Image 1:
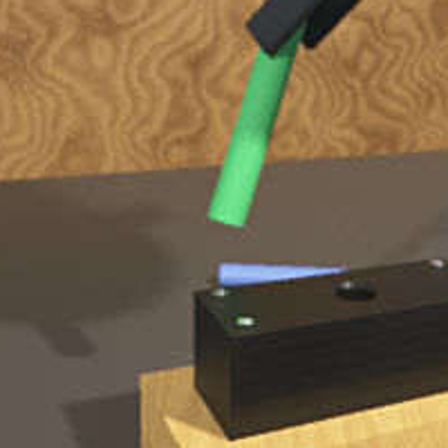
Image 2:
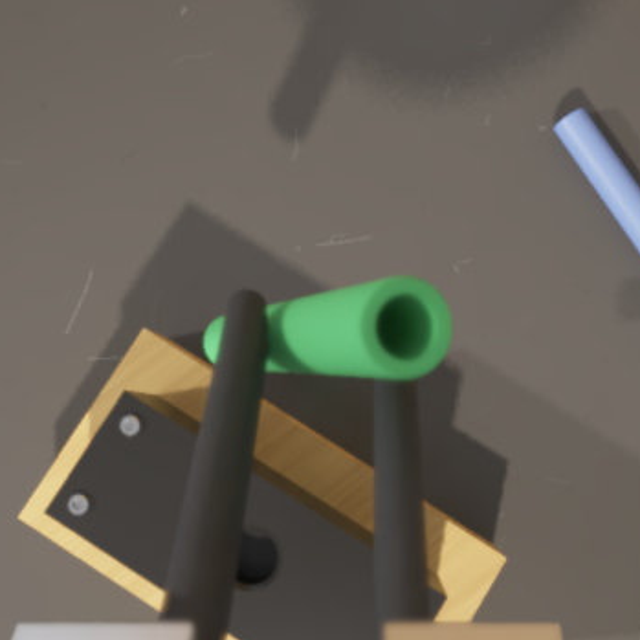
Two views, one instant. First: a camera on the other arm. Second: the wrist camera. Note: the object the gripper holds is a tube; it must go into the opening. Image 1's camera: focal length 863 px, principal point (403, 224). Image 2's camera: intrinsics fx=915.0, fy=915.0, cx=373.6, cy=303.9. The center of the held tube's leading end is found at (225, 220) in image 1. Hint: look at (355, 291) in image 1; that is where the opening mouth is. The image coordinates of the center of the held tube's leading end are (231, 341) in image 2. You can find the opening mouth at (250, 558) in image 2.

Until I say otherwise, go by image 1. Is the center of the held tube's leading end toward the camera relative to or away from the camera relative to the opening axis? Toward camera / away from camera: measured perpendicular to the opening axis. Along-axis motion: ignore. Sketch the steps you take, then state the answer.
Leading end at (225, 220), opening at (355, 291)
Gap along the axis ≈ 11.9 mm
Pushed straight in, it lands at (225, 257)
Its miss has a component of 29.0 px away from the camera
Scale that way ≈ 1.3 px/mm
Offset = 29.0 / 1.3 = 22.3 mm
So: Away
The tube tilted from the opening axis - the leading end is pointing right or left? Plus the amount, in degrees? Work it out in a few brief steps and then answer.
Leading end at (225, 220)
50 mm back along its center line: (275, 60)
If it were straight, that would be at (229, 52)
The difference has a component of 44.1 px right
At about 3.52 px/mm, that's 44.1 / 3.52 = 12.5 mm
Its rear end leans asin(12.5 / 50) = 14° that way, so its leading end points left
So: Left, 14 degrees
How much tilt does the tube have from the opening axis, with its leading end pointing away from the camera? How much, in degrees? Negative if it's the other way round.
-14
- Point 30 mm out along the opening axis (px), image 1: (362, 190)
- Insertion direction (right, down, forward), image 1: [-0.08, 0.94, 0.32]
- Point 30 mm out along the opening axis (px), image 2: (227, 582)
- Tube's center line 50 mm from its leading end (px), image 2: (295, 336)
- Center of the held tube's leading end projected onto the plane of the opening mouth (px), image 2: (239, 346)
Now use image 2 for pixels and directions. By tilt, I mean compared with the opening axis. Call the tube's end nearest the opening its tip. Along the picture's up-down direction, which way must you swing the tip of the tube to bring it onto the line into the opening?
Downward
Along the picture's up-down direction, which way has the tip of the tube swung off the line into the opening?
Upward
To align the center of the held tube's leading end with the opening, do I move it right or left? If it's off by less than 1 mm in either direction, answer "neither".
Right
